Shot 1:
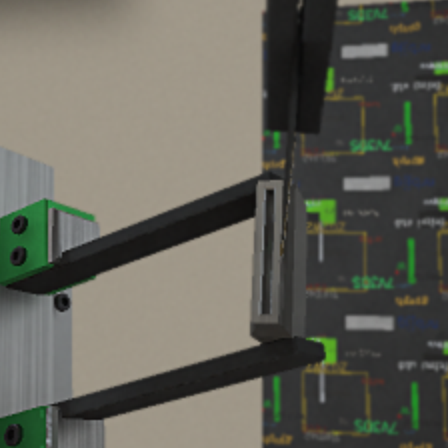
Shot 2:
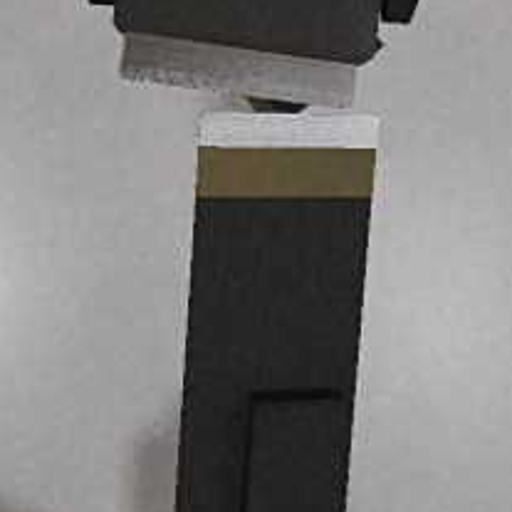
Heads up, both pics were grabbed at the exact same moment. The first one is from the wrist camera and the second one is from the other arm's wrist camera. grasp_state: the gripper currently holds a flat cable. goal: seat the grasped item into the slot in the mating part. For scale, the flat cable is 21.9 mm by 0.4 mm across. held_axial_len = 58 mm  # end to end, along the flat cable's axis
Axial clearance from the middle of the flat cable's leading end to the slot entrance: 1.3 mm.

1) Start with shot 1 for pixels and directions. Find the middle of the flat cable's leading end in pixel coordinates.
(287, 205)
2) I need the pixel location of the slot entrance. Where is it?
(267, 248)
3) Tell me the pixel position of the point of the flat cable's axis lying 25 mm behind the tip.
(291, 144)
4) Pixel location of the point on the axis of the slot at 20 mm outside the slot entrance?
(244, 219)
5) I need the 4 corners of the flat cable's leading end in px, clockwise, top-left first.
(291, 154), (293, 154), (282, 260), (279, 260)
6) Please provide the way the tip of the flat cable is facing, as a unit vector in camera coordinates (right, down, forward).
[-0.03, 0.47, 0.88]
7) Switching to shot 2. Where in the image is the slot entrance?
(235, 93)
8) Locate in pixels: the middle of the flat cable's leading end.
(292, 113)
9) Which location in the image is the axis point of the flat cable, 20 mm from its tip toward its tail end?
(279, 277)
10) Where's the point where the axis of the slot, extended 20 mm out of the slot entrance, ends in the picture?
(210, 272)
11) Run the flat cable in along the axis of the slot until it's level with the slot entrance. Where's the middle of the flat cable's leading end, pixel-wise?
(293, 102)
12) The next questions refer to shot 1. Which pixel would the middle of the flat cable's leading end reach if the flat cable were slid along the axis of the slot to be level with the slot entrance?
(288, 207)
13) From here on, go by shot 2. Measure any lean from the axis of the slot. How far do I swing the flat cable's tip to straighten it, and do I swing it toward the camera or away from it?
11°, away from the camera
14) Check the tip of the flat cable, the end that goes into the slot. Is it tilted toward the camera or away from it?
Toward the camera
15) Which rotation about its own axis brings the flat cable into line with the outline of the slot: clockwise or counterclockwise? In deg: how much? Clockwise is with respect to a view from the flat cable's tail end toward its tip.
4 deg counterclockwise
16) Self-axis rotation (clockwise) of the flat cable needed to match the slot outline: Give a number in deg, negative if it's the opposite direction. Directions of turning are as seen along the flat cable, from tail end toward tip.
-4
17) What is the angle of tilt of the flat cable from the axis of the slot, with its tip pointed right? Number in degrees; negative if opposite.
-3
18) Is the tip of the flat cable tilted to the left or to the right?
The tip is tilted to the left.
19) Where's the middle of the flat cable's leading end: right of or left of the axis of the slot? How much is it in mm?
7 mm right
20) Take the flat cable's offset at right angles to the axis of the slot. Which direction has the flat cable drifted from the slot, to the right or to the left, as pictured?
It has drifted to the right.
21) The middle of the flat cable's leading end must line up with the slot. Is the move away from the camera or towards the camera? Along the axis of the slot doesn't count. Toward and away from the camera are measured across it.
Towards
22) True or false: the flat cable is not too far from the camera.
False
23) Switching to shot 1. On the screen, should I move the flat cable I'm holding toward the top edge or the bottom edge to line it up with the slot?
bottom
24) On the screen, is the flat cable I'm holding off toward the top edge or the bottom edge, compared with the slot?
top
